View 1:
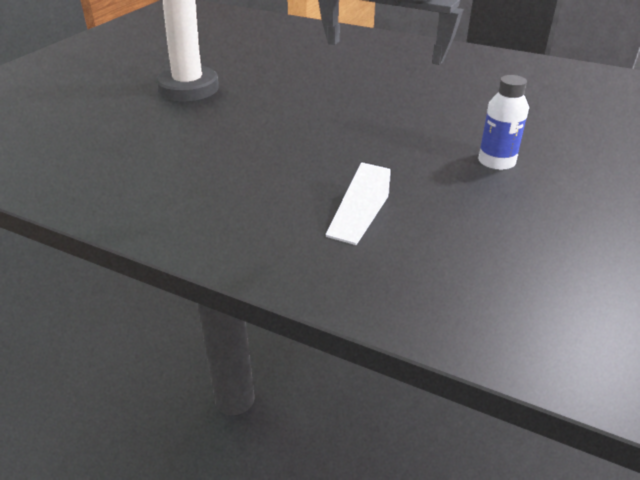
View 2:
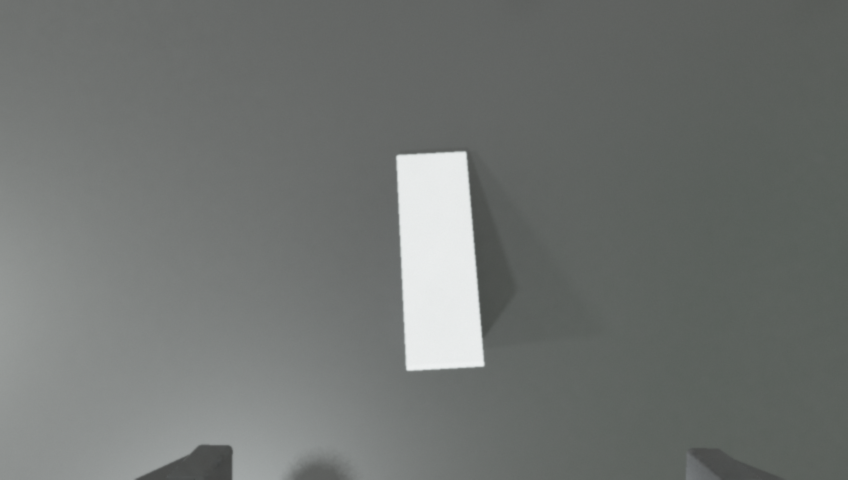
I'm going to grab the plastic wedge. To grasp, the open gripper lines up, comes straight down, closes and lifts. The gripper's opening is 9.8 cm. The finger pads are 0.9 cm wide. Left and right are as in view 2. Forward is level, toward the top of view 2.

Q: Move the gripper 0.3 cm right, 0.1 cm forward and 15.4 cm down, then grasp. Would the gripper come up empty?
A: No

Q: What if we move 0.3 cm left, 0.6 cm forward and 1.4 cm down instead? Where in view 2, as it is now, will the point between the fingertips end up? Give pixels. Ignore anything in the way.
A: [441, 427]

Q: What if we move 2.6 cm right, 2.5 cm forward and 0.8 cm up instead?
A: [589, 366]
